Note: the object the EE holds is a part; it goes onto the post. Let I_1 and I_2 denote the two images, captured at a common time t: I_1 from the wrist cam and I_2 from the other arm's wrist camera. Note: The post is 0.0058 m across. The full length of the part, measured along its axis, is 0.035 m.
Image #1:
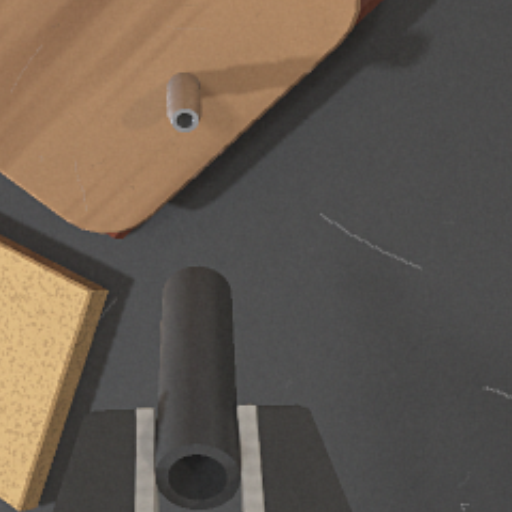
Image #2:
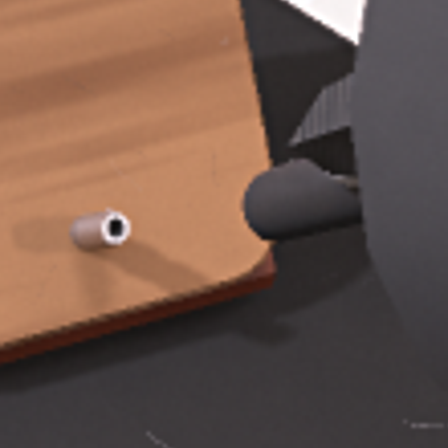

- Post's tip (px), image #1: [185, 120]
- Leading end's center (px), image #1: [197, 294]
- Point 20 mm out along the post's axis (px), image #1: [186, 184]
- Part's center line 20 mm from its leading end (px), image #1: [197, 389]
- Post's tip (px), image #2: [115, 228]
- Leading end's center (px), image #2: [274, 206]
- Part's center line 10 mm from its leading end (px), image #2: [316, 194]
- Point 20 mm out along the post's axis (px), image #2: [170, 220]
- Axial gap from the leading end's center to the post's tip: 48.1 mm
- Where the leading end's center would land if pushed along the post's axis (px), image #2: [122, 228]
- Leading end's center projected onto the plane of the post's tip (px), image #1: [190, 117]
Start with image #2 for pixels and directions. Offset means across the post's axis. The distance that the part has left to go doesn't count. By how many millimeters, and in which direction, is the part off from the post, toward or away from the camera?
1.1 mm away from the camera
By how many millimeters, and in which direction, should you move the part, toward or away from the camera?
1.1 mm toward the camera
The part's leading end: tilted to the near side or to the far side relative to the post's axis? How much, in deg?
1.6° to the near side
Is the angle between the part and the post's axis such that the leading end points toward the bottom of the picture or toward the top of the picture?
Down
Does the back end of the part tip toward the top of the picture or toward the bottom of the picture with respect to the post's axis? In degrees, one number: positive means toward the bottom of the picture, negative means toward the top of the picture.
-3.6
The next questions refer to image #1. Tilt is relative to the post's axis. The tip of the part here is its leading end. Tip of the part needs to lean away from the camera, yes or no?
No
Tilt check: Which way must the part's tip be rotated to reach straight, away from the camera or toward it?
The tip must be rotated 3.8° toward the camera.
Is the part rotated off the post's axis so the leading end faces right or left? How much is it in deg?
1.1° right
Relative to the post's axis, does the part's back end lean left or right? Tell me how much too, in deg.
1.1° left
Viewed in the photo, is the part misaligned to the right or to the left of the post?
Right
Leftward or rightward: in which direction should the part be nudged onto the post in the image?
Leftward
